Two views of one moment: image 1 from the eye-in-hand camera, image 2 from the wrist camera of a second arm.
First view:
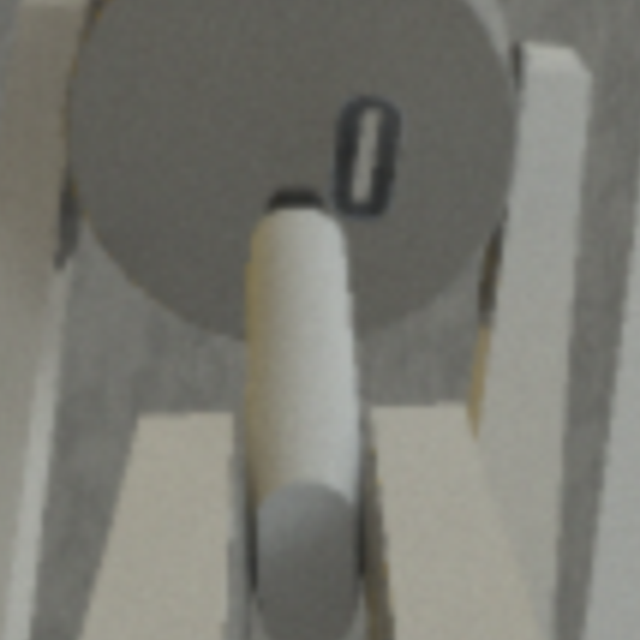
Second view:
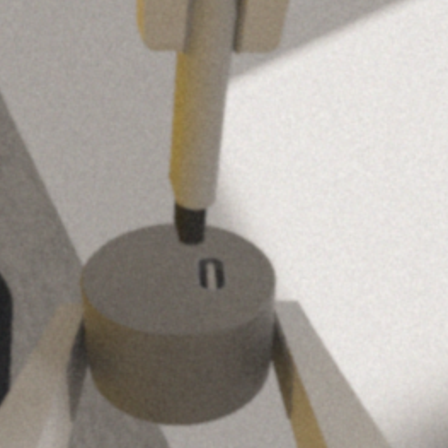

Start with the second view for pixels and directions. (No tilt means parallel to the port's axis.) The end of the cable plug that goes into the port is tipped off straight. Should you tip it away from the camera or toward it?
toward
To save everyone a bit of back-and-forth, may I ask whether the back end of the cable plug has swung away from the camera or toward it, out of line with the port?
Toward
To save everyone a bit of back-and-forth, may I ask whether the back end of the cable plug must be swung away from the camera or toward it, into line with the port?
Away
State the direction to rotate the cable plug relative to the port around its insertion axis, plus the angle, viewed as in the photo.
clockwise, 8°
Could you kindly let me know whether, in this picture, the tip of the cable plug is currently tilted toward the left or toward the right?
The tip is tilted toward the left.
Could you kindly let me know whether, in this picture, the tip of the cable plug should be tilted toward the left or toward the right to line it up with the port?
The tip should be tilted toward the right.
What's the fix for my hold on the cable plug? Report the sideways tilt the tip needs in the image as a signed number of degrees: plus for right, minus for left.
5°
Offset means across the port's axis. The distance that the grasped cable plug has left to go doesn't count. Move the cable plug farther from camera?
Yes
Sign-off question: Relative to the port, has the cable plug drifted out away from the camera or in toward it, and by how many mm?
In toward the camera, 4.6 mm
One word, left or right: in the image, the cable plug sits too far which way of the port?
left
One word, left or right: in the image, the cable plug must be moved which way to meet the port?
right
